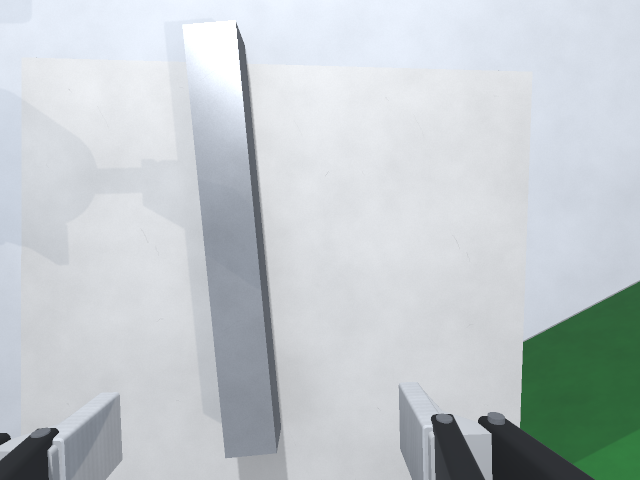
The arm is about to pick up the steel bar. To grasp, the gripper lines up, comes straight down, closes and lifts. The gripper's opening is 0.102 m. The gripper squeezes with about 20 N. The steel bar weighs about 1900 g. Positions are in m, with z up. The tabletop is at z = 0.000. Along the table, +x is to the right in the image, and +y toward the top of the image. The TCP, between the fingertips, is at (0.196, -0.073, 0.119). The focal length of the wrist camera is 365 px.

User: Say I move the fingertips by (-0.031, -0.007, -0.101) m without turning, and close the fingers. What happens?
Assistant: It swings in the fingers, since they grip too far from its center of mass.

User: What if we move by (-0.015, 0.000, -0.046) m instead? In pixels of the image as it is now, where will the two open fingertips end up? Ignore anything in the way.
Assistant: (139, 376) and (346, 369)

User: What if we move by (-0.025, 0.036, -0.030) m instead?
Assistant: (98, 310) and (327, 302)

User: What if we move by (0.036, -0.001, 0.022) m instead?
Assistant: (202, 466) and (530, 454)

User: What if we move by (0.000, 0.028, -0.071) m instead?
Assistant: (188, 309) and (370, 304)

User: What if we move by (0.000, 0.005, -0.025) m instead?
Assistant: (151, 383) and (386, 375)

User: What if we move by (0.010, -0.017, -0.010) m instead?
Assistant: (161, 455) and (417, 446)

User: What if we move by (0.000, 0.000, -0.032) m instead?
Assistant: (158, 387) and (383, 379)

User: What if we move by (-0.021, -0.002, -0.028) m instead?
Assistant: (105, 397) and (336, 389)
